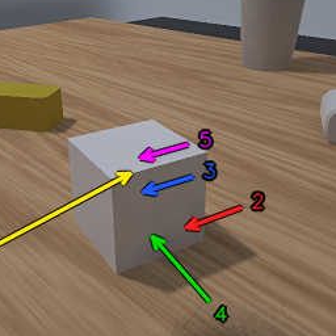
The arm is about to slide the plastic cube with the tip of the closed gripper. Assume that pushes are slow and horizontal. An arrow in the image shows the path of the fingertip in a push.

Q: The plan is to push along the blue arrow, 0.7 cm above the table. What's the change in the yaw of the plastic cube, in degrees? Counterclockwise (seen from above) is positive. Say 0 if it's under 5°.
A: 12

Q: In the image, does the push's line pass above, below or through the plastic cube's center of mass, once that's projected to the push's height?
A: Above it

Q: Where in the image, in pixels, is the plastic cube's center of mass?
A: [135, 189]

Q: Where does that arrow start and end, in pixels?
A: From [191, 177] to [144, 191]
